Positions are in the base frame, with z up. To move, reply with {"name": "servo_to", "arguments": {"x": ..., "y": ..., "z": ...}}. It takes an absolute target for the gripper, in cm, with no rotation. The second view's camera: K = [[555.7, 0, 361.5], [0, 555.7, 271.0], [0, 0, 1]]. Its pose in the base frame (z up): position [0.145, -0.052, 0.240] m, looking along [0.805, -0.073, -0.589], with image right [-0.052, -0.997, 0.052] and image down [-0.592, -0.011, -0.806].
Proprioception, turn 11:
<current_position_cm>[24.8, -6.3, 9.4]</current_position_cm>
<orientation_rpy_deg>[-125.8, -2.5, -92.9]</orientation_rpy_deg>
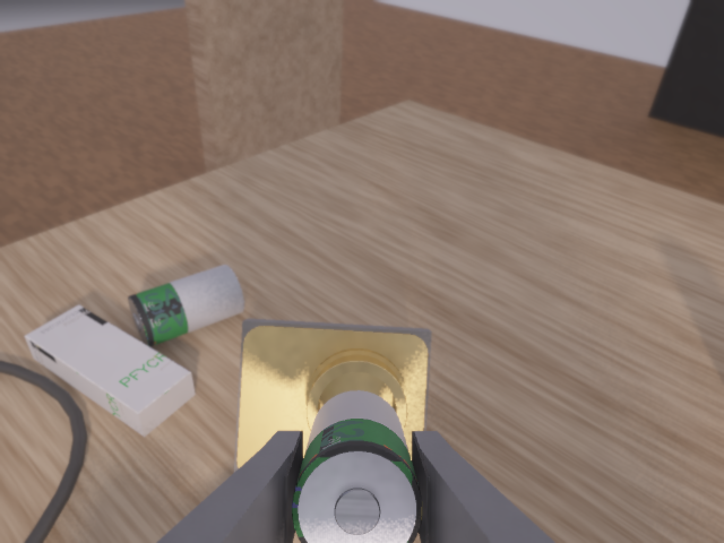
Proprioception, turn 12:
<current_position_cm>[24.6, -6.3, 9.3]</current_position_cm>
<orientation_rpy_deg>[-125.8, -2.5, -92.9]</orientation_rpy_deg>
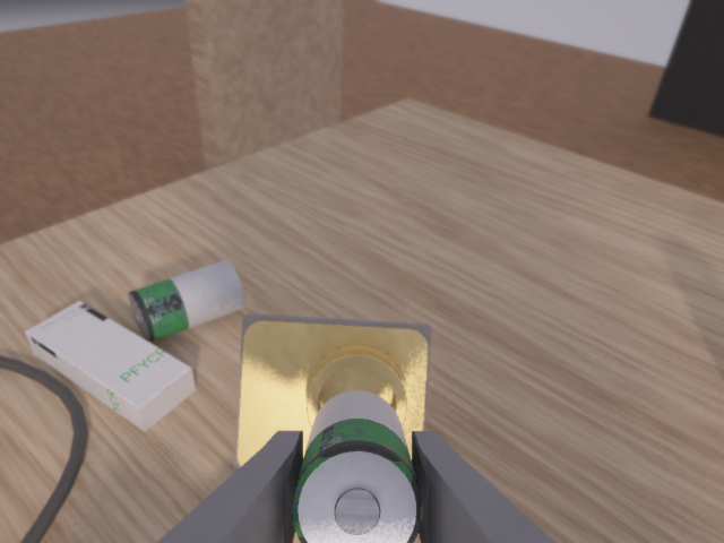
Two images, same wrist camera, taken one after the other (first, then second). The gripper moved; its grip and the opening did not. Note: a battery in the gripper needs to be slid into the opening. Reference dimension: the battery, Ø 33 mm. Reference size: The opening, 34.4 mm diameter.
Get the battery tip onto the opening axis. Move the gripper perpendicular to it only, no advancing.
{"name": "servo_to", "arguments": {"x": 24.6, "y": -6.3, "z": 9.4}}

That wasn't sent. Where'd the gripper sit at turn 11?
[24.8, -6.3, 9.4]
